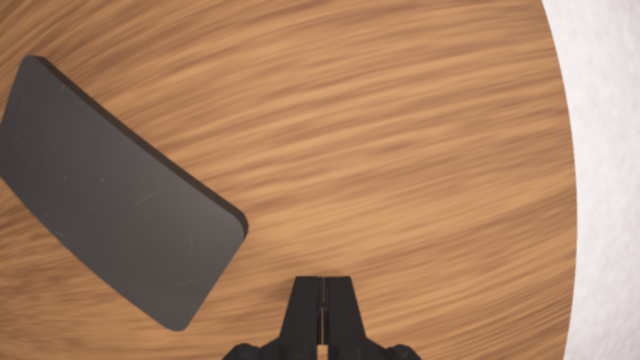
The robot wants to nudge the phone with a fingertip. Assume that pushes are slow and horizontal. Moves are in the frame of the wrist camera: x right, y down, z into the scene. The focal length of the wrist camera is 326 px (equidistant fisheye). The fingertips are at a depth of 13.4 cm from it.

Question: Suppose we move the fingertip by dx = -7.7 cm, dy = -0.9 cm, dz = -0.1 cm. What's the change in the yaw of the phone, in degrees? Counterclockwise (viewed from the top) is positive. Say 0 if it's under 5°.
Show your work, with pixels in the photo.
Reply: The push goes from (323, 293) to (154, 265).
In the photo, it goes mostly left.
The center of mass is at (88, 189).
The push's line passes below the center of mass.
Pushing left, below the center of mass, turns it clockwise.
Answer: -11

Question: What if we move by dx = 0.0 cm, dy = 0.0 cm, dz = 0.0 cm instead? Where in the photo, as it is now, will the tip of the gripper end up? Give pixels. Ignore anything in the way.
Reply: (324, 293)

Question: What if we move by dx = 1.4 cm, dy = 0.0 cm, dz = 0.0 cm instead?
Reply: (354, 293)
